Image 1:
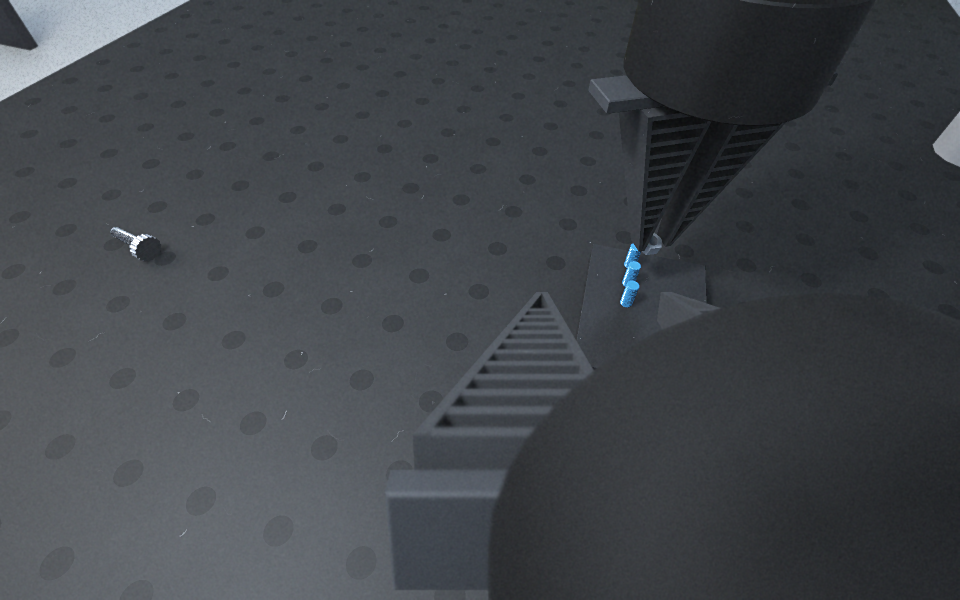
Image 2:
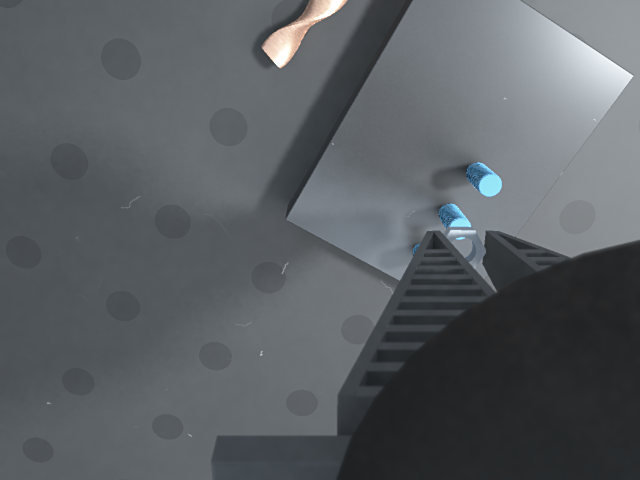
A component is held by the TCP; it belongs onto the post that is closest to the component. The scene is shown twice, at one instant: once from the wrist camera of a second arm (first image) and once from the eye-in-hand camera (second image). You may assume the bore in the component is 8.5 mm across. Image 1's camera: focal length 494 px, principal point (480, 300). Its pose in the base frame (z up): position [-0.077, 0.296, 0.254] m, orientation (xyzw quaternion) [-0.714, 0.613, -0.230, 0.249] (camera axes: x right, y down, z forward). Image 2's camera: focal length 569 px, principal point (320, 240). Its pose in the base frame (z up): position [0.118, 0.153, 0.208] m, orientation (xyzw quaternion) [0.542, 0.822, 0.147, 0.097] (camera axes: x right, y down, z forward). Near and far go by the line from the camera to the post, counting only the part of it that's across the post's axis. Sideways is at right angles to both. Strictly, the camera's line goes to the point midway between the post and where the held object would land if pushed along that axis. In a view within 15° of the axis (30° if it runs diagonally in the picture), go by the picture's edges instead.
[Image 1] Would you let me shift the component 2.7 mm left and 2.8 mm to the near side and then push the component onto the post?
No. Swing the component's tail end 10° left and 3° to the far side, pivoting on its leading end. Then make that move, and slide it straight on.
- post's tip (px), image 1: (635, 265)
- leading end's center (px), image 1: (646, 246)
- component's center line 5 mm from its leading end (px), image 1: (650, 241)
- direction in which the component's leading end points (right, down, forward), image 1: [-0.16, 0.53, 0.83]
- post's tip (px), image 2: (460, 229)
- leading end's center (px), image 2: (458, 246)
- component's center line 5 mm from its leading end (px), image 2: (461, 249)
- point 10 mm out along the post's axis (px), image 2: (467, 239)
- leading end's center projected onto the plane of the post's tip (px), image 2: (448, 230)
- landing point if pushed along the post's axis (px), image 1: (640, 263)
